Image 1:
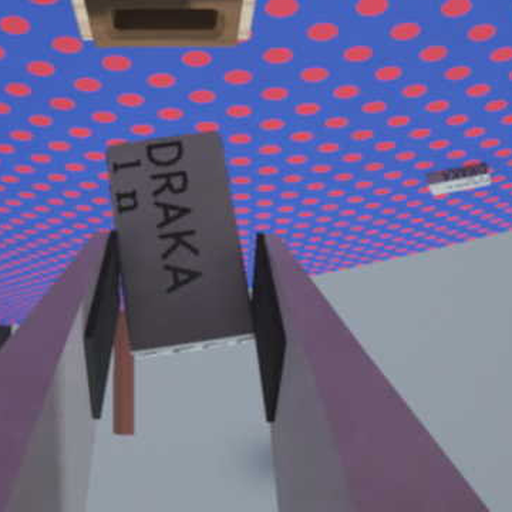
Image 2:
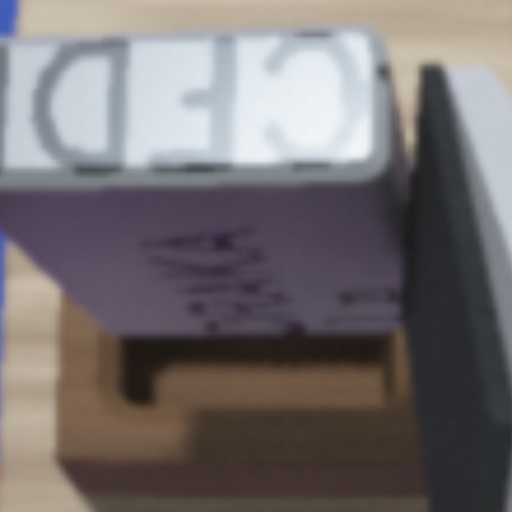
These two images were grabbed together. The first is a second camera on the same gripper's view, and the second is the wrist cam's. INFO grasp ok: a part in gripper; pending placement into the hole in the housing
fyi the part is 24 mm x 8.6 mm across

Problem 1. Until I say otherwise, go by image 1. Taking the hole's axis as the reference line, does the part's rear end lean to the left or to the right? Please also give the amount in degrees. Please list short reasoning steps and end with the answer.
Tip at (163, 143)
30 mm back along its center line: (184, 284)
If it were straight, that would be at (161, 285)
The difference has a component of 22.7 px to the right
At about 5.13 px/mm, that's 22.7 / 5.13 = 4.4 mm
Its rear end leans asin(4.4 / 30) = 8° that way, so its tip points to the left
Answer: Right, 8 degrees
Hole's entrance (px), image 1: (164, 24)
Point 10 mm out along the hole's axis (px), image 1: (163, 61)
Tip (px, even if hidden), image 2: (261, 279)
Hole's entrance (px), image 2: (257, 353)
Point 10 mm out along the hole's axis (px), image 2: (259, 332)
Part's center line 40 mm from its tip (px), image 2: (167, 119)
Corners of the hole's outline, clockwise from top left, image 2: (118, 299), (397, 301), (398, 405), (115, 403)
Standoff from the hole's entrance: 30.3 mm
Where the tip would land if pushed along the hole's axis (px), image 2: (254, 352)
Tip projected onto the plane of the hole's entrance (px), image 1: (165, 25)
